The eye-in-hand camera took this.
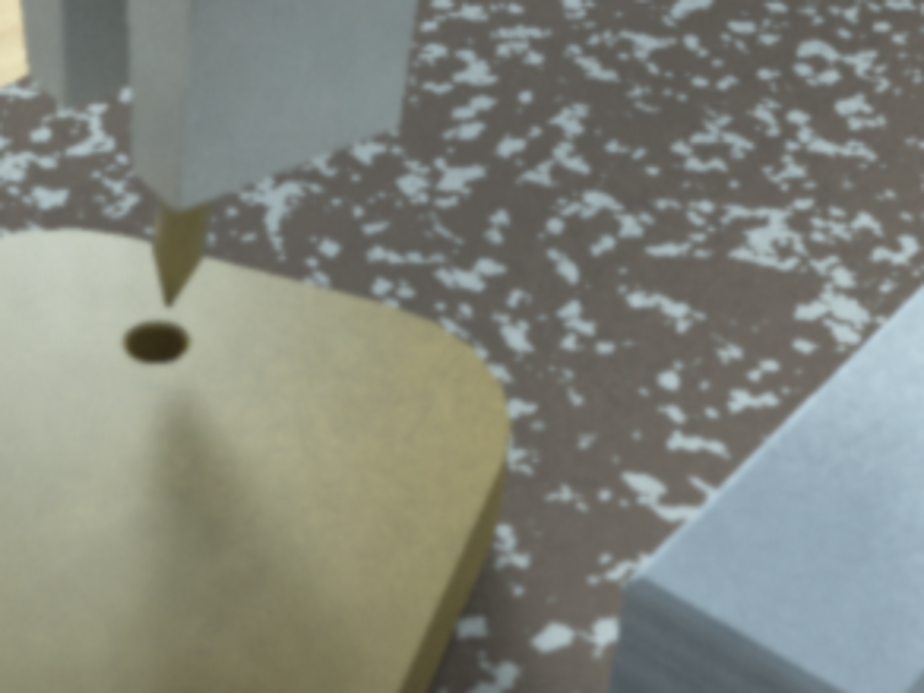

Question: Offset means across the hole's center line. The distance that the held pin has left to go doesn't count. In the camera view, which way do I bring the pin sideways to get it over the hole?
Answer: To the left
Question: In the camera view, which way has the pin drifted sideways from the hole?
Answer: To the right
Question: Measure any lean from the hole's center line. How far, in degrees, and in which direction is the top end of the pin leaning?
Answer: 7° to the right
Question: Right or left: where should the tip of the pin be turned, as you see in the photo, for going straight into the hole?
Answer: right
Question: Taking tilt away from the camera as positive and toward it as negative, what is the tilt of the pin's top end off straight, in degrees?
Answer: -8°
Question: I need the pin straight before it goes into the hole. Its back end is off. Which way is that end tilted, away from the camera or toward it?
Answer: Toward the camera.
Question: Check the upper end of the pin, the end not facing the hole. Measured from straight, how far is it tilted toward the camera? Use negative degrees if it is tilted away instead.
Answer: 8°
